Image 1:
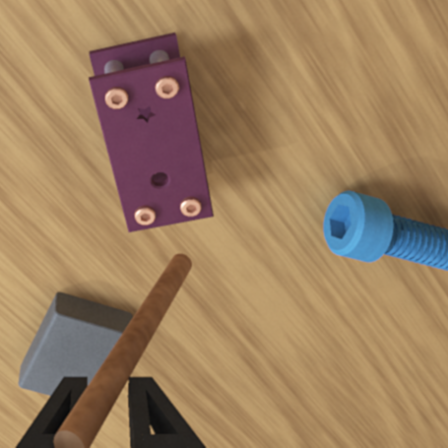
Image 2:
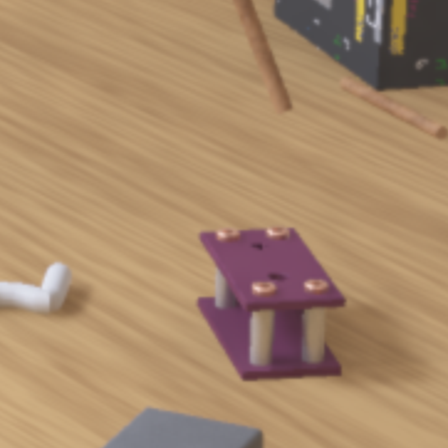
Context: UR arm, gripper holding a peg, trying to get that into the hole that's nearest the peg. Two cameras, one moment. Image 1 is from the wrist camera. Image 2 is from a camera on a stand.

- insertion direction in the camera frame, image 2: [-0.07, 0.91, 0.42]
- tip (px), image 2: x=285, y=111
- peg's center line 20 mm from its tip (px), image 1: x=149, y=315
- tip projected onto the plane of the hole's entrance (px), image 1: x=160, y=160
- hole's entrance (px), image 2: x=279, y=276
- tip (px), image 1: x=181, y=263
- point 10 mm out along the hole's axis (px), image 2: x=281, y=234
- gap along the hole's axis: 37.1 mm
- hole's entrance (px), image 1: x=160, y=180

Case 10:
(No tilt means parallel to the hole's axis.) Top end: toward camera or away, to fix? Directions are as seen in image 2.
toward

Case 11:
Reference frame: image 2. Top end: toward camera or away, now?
away

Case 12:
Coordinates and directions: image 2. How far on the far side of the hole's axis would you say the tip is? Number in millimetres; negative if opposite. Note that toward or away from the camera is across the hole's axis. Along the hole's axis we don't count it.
6.1
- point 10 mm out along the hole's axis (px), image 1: x=164, y=204

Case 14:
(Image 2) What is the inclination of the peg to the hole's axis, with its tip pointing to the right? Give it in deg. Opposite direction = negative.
24

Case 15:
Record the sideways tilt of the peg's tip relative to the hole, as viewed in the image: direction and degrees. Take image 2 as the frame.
Right, 24°
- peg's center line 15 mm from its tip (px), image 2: x=260, y=48
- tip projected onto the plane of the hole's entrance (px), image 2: x=277, y=266
